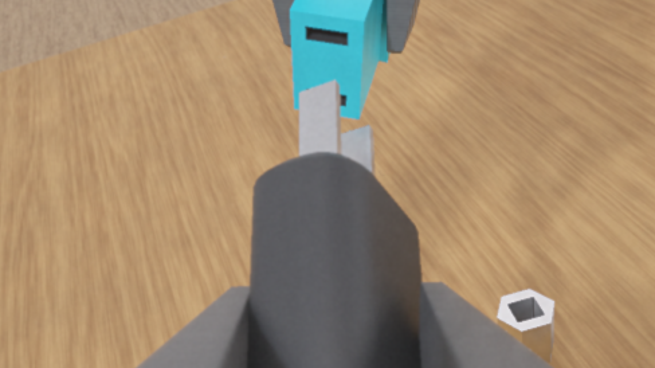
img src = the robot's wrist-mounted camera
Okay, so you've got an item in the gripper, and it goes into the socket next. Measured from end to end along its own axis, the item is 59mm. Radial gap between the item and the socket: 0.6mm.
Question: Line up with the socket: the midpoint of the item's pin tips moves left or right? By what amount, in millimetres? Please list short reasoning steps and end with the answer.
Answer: Tip at (337, 110), socket at (326, 68)
Gap along the axis ≈ 10.4 mm
Pushed straight in, it lands at (351, 72)
Its miss has a component of 24.6 px right
Scale that way ≈ 5.82 px/mm
Offset = 24.6 / 5.82 = 4.2 mm
So: Left, 4.2 mm

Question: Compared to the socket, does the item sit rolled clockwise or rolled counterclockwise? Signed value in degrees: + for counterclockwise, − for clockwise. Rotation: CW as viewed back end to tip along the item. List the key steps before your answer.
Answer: Across its tip, its midline runs from (320, 115) to (355, 104)
Matched to the socket, that would run from (318, 110) to (356, 109)
So it's rolled about 26° counterclockwise
So: 26

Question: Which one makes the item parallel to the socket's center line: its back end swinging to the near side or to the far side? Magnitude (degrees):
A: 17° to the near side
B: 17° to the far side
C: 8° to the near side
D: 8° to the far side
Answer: C

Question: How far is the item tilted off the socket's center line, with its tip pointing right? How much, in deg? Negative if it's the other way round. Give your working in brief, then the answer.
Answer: Tip at (337, 110)
30 mm back along its center line: (342, 275)
If it were straight, that would be at (288, 246)
The difference has a component of 62.1 px right
At about 7.01 px/mm, that's 62.1 / 7.01 = 8.9 mm
Its back end leans asin(8.9 / 30) = 17° that way, so its tip points left
So: -17

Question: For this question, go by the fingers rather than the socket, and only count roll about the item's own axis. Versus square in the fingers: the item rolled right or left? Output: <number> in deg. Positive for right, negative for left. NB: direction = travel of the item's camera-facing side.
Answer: -26

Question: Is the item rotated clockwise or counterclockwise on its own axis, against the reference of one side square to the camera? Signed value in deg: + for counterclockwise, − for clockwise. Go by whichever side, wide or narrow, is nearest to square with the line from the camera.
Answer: 26

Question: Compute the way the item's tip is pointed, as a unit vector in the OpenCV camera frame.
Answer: [-0.02, -0.90, 0.44]

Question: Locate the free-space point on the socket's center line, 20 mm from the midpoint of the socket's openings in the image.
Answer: (296, 144)
